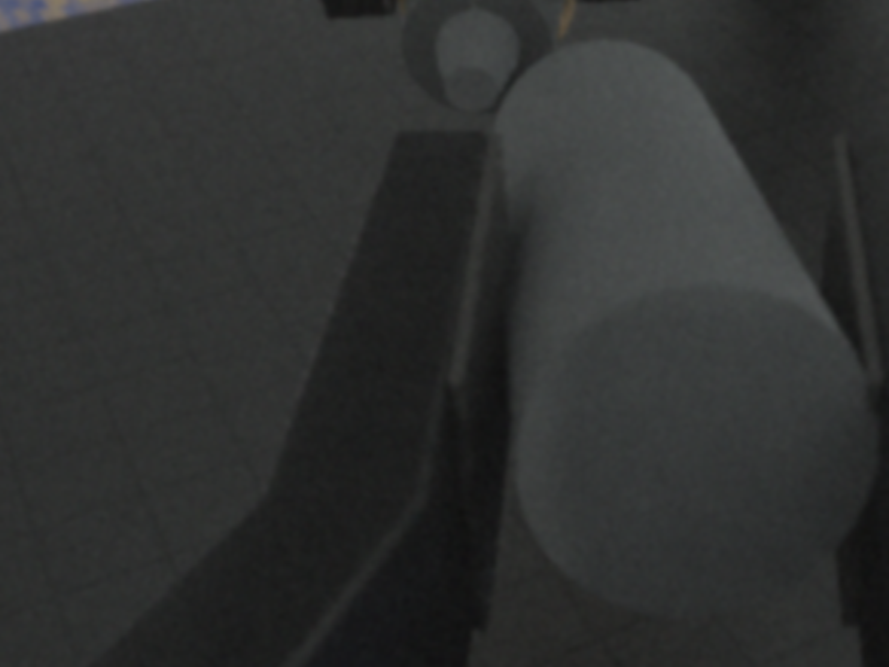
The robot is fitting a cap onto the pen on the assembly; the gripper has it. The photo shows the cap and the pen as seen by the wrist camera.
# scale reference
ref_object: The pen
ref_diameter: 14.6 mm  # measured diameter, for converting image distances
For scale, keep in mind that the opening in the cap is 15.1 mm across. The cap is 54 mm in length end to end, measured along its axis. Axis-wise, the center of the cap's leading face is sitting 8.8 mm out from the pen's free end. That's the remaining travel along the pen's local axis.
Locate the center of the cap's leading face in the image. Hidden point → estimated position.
[604, 148]
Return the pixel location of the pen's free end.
[471, 89]
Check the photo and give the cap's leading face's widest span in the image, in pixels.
223 px
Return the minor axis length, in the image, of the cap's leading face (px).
212 px
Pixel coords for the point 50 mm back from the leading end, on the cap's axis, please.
[688, 416]
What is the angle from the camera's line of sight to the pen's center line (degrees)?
28°
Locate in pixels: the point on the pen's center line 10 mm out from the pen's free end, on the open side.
[461, 148]
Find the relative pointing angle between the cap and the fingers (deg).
19°
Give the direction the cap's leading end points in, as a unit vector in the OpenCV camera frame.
[-0.18, -0.32, 0.93]
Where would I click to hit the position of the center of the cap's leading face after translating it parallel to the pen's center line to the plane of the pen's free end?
[604, 97]
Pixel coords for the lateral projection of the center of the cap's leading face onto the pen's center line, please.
[462, 140]
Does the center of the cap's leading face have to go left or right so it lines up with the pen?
left
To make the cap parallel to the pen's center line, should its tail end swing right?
no
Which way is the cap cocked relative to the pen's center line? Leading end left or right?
left
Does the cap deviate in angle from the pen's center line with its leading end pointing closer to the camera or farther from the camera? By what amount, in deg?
farther, 14°
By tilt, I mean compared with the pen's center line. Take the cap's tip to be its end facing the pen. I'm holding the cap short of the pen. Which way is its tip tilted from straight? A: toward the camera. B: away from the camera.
B
